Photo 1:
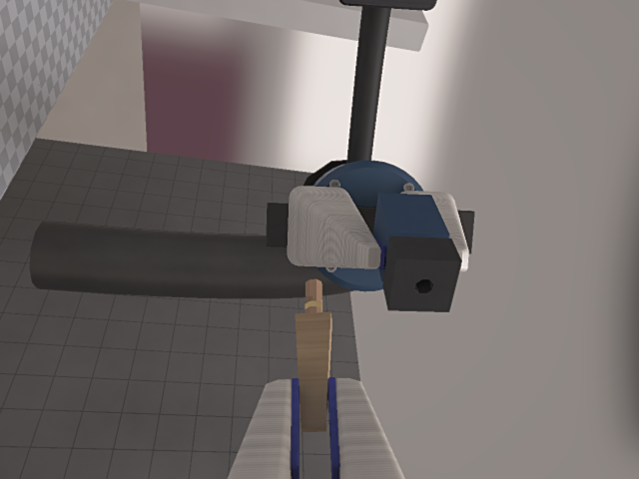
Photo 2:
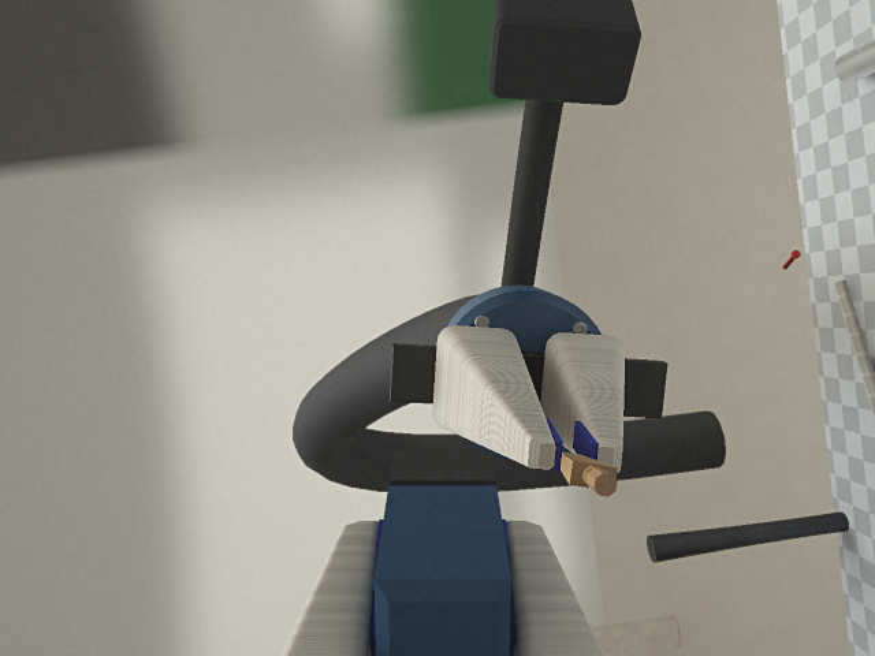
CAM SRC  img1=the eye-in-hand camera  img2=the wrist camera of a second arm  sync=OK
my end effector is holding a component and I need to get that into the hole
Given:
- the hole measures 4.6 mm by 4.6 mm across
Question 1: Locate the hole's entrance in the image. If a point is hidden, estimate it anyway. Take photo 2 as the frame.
[442, 494]
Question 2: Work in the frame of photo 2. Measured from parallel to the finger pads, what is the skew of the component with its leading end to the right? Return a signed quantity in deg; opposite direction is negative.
-1
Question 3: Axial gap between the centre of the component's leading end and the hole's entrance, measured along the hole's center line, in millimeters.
1.6 mm
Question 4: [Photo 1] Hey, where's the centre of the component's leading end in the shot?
[313, 283]
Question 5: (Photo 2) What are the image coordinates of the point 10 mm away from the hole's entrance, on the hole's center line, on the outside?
[442, 469]
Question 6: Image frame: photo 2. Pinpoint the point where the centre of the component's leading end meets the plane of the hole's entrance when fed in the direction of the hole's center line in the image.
[607, 489]
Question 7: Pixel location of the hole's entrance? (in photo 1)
[424, 286]
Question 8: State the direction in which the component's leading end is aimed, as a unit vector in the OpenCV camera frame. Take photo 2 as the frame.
[0.00, -0.05, -1.00]
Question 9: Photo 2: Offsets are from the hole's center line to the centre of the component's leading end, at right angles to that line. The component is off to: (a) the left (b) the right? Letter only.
b
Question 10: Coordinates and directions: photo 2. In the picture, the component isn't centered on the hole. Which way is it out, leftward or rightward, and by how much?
Rightward, 29.1 mm
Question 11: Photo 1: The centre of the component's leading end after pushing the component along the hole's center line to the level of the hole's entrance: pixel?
[313, 279]
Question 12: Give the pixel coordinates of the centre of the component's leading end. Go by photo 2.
[605, 484]
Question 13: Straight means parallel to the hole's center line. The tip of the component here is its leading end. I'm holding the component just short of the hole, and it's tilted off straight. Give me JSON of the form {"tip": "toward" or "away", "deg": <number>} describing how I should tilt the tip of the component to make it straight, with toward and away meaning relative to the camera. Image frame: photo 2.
{"tip": "away", "deg": 18}
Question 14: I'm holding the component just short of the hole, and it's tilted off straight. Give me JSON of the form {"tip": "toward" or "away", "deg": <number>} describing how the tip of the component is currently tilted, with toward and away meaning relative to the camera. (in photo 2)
{"tip": "toward", "deg": 18}
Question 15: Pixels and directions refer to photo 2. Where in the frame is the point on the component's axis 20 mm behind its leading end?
[583, 469]
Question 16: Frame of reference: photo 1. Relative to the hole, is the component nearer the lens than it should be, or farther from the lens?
Nearer
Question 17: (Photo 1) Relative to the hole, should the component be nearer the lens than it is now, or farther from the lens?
Farther
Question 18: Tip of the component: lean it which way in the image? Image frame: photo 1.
Left
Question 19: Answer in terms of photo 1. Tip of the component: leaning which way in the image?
Right
